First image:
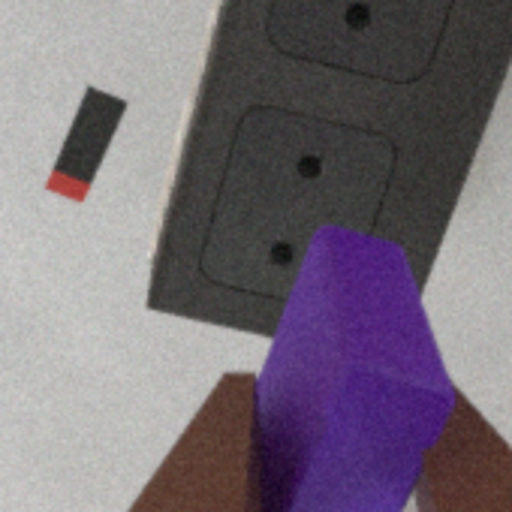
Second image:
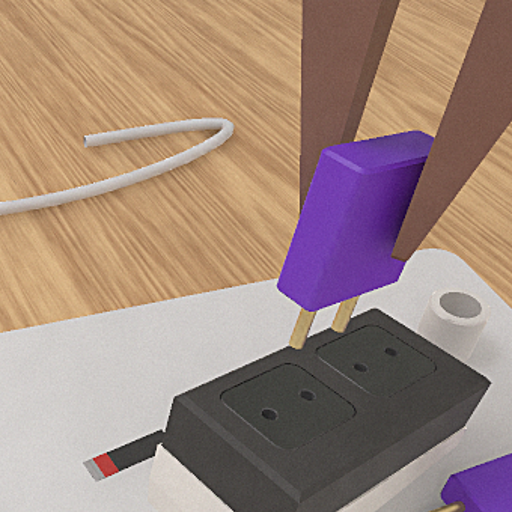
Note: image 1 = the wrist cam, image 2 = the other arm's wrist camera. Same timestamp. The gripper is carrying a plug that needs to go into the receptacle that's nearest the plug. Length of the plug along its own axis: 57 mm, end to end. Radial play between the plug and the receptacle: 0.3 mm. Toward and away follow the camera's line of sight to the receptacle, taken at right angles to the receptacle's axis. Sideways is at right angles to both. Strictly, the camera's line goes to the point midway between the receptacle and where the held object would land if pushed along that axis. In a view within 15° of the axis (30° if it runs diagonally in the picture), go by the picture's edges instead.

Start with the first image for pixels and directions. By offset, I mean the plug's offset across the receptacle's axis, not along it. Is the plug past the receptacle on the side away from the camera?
Yes
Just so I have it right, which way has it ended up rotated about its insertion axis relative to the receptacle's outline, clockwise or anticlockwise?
Clockwise
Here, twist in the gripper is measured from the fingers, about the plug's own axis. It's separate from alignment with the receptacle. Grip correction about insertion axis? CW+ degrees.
-23.1°
